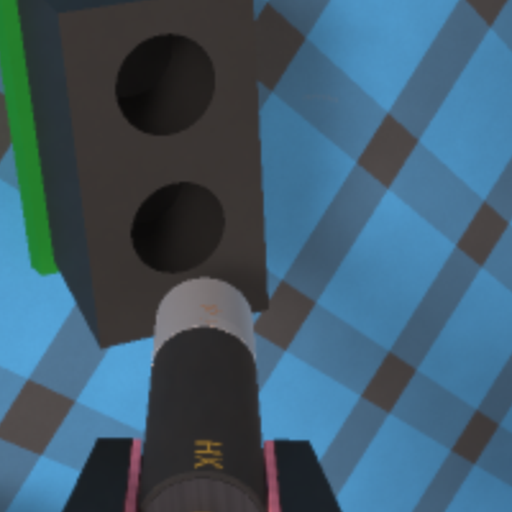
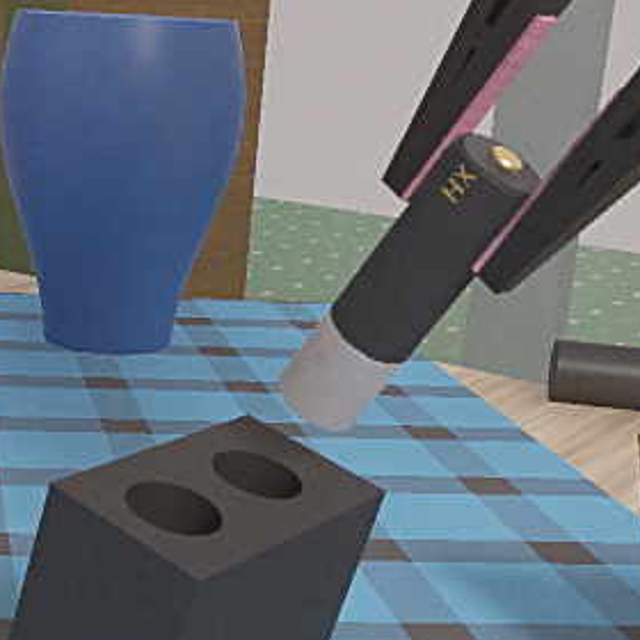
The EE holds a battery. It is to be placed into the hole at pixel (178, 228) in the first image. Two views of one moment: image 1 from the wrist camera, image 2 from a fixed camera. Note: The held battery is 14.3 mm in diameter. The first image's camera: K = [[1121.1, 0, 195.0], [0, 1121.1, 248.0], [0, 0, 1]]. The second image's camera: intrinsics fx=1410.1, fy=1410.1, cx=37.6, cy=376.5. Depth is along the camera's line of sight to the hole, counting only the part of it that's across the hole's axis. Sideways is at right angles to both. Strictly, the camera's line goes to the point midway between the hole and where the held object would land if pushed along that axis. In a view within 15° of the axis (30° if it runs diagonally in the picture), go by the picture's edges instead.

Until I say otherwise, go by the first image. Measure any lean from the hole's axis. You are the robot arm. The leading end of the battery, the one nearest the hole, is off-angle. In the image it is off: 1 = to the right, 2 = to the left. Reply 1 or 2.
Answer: 1

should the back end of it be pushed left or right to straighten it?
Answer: right

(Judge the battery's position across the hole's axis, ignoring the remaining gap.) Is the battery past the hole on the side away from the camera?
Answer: Yes

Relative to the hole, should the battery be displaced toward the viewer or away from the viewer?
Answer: Toward the viewer

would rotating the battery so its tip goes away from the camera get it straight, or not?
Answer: no

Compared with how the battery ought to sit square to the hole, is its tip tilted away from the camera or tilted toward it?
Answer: Away from the camera

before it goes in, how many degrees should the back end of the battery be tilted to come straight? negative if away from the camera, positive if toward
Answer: -13°
